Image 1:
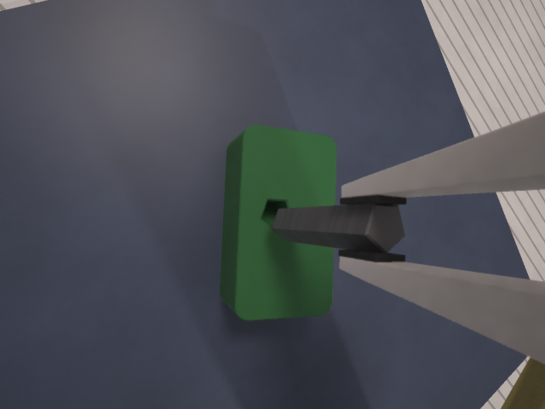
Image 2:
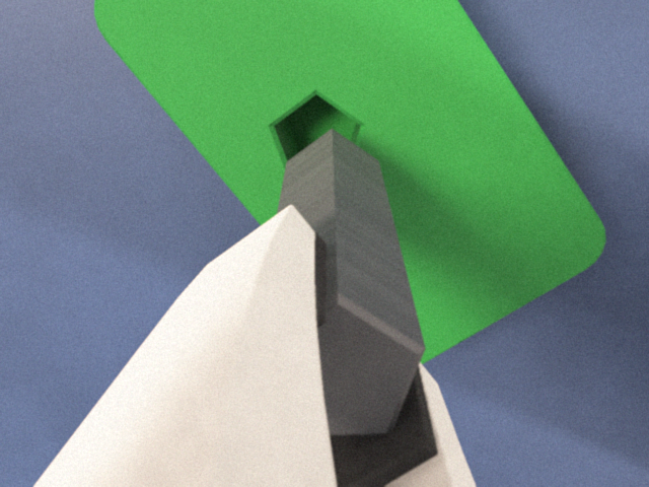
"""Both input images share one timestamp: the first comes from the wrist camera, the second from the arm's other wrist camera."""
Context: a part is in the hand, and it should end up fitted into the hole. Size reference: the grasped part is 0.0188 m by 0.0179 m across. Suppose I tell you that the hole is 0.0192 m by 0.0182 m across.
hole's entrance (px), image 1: [276, 214]
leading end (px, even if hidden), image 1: [286, 223]
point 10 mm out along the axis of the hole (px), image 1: [283, 214]
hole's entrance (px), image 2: [317, 140]
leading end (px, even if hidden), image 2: [332, 174]
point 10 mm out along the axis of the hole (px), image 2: [314, 154]
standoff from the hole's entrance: 12 mm
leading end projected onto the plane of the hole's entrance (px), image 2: [335, 156]
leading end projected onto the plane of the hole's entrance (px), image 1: [278, 223]

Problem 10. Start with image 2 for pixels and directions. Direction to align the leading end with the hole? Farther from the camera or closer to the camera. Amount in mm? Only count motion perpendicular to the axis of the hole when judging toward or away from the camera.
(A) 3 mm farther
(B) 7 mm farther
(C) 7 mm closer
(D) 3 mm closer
D

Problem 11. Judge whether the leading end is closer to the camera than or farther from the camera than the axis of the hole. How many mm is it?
farther, 3 mm

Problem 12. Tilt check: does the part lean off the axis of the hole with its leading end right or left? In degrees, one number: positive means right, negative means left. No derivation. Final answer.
-3

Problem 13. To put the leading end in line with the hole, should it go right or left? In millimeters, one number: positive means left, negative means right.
+5

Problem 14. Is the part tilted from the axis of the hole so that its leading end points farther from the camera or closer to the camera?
farther

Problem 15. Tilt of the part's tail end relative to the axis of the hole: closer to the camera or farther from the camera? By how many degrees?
closer, 3°

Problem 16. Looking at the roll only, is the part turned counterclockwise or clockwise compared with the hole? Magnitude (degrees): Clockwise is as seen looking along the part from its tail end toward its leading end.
0°

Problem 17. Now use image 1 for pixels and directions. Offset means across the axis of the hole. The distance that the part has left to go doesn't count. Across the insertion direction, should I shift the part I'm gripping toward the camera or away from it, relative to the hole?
I should shift it toward the camera.

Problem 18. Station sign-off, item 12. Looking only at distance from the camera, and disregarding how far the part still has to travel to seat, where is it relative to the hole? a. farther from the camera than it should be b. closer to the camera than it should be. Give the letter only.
a
